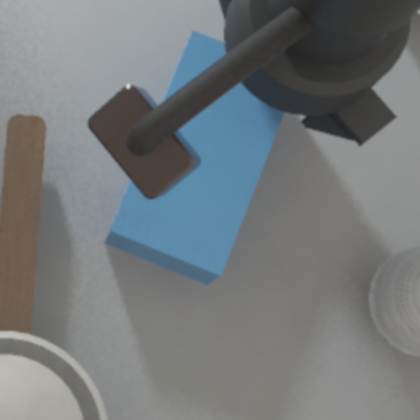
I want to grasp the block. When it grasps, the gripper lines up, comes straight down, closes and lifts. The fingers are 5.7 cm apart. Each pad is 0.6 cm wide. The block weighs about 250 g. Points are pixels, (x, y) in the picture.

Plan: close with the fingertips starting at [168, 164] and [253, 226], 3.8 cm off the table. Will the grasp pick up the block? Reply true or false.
false
